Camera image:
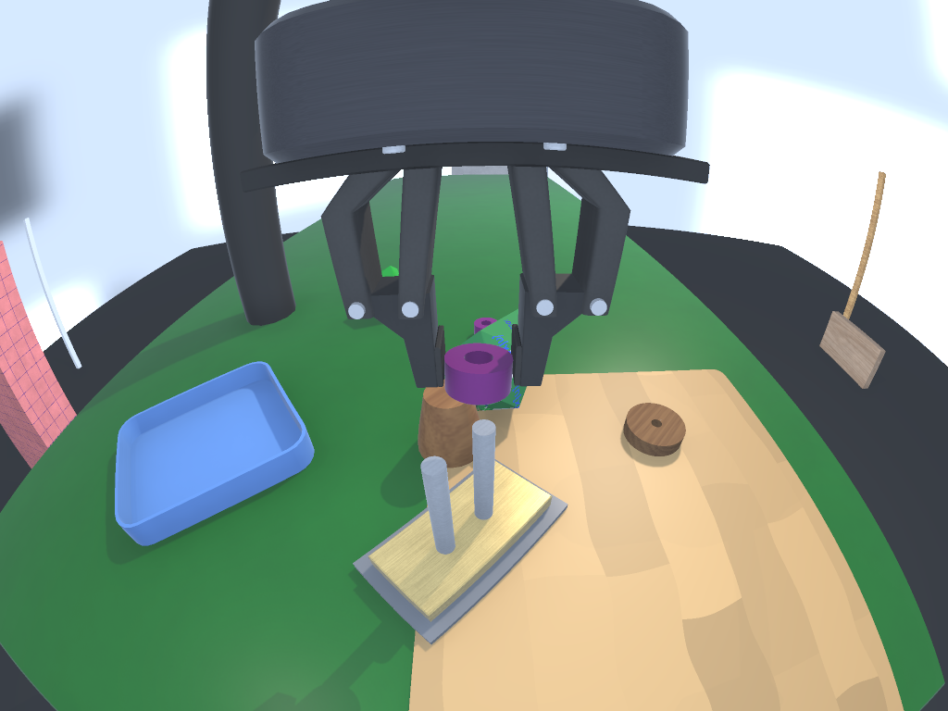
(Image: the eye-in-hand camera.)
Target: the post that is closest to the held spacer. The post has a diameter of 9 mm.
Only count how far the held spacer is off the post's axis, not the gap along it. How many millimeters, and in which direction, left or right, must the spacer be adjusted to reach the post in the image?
1.9 mm, right
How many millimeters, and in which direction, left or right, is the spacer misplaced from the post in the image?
1.9 mm, left
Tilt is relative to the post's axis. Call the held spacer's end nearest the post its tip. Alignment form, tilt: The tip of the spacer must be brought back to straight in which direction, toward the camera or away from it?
The tip must be brought back 7° away from the camera.
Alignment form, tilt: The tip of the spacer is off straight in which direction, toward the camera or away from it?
The tip is off straight by 7° toward the camera.
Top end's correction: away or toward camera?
toward
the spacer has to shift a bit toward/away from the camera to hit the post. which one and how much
away, 5.1 mm
